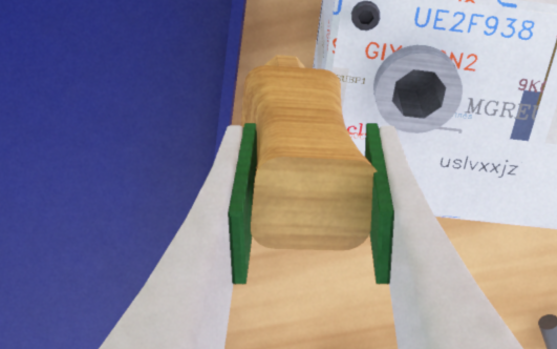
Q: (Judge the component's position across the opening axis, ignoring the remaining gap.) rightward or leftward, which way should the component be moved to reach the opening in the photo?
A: rightward

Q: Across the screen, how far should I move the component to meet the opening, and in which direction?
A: 23.1 mm to the right

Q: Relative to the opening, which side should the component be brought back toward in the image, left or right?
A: Right

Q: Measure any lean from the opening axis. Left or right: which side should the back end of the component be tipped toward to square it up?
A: Left

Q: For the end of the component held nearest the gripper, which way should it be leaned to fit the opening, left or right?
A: left

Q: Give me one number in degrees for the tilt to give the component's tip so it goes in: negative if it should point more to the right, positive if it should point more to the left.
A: -7°

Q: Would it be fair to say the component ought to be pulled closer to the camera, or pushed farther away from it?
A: pushed

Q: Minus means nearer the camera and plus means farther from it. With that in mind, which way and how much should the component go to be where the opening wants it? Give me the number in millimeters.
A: +7.8 mm

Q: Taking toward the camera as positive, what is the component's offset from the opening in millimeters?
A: 7.8 mm
